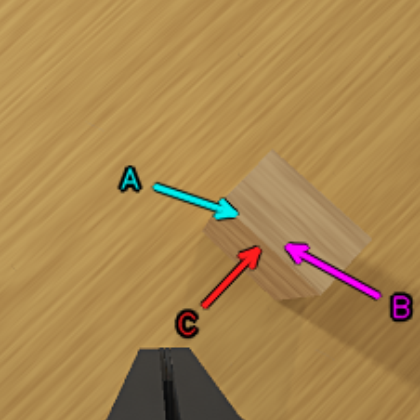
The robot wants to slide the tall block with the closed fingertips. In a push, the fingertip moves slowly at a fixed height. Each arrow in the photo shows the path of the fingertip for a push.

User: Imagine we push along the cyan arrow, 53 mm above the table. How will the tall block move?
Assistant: It slides along with almost no turn.
